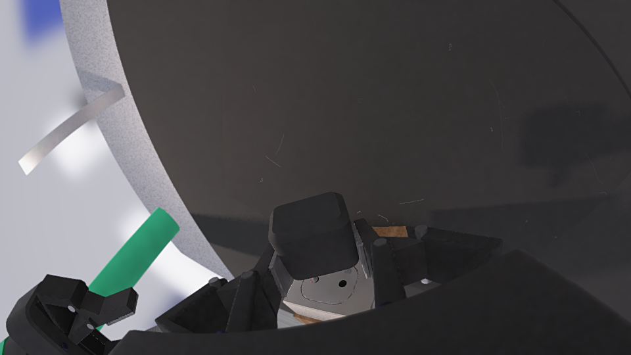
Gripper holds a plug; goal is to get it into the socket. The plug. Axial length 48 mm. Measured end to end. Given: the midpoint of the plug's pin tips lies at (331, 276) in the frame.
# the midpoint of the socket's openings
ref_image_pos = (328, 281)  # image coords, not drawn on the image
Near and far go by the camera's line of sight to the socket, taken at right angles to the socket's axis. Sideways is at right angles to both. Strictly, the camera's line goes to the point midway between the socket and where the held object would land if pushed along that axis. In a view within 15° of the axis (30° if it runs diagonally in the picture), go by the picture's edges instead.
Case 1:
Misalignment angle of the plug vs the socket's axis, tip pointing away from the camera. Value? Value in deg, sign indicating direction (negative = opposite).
5

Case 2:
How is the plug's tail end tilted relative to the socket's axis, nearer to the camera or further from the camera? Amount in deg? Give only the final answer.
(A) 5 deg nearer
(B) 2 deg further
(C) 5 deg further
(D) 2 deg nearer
A

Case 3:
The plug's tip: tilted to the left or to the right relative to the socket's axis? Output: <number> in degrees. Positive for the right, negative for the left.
-7

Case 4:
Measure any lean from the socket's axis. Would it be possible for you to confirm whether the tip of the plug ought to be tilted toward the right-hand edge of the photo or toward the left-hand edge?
It ought to be tilted toward the right-hand edge.

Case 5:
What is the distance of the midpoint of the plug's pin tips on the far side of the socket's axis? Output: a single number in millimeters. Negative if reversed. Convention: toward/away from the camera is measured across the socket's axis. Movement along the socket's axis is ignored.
-8

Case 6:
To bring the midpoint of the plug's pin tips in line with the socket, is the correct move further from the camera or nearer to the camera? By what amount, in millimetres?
further, 8 mm

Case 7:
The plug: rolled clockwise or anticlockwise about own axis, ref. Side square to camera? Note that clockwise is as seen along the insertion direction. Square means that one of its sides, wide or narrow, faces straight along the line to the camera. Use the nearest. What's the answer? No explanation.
clockwise

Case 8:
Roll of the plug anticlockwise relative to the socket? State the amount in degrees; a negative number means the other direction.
30
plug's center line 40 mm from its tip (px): (310, 225)
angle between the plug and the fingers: 68 deg
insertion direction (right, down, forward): [0.40, 0.77, 0.49]
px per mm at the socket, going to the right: 1.7
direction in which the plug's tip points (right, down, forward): [0.26, 0.81, 0.52]
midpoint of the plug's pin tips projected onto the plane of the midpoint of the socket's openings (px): (338, 286)
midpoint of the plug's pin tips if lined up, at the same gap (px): (320, 270)
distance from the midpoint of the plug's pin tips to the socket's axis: 8 mm
